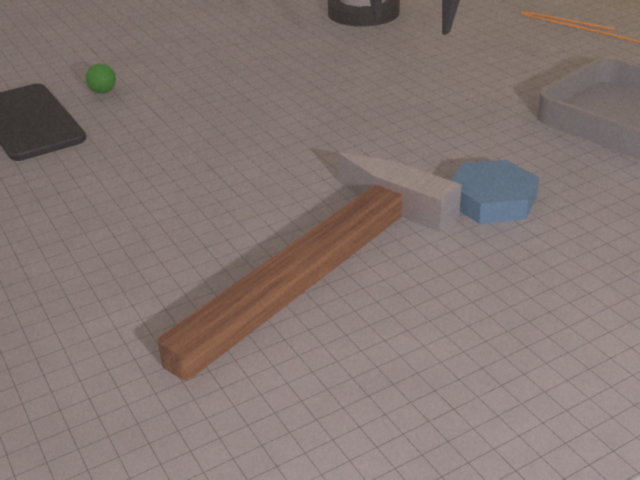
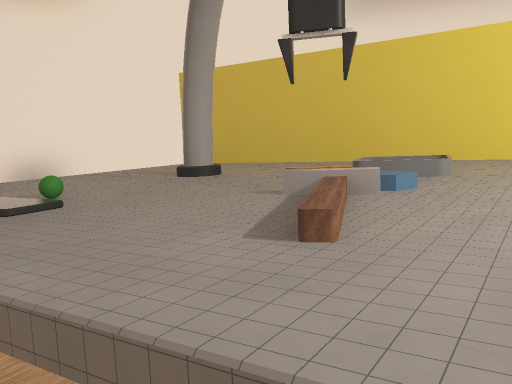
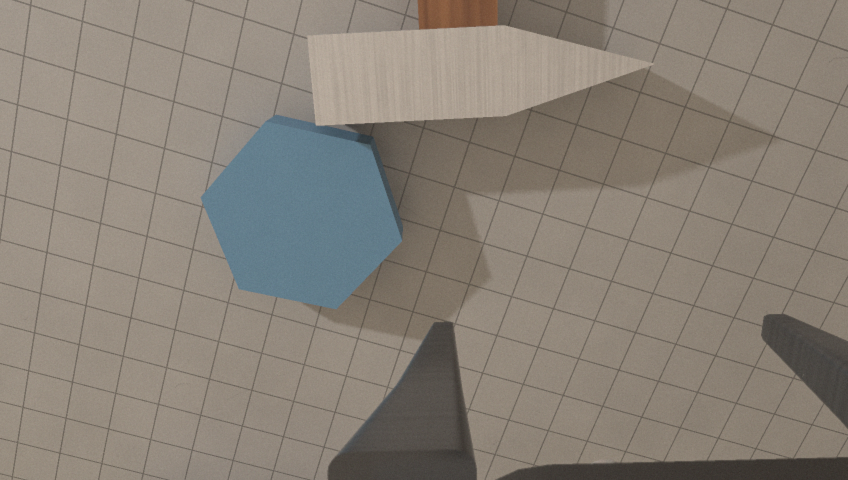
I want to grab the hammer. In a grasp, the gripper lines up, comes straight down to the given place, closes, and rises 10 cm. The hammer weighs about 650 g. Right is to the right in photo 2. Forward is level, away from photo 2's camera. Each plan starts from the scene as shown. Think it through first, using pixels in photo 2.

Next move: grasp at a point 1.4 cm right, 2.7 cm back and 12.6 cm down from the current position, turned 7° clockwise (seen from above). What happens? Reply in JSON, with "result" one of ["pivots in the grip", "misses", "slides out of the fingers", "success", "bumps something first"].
Open fingertips: (311, 184) and (362, 184)
Their height above the table: 0.8 cm
Way in: a finger hits the hammer at (361, 167).
Answer: {"result": "bumps something first"}

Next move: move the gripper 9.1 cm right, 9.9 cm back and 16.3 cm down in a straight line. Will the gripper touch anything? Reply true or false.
Path of the gripper's tip: (318, 82) to (421, 223)
Height above the table: 13.4 cm to -2.9 cm
After 13.7 cm, a finger hits the hammer at (351, 169).
Answer: true

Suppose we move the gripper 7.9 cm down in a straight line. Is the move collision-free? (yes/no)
Path of the gripper's tip: (318, 82) to (320, 146)
Height above the table: 13.4 cm to 5.5 cm
Nothing is in the way.
Answer: yes
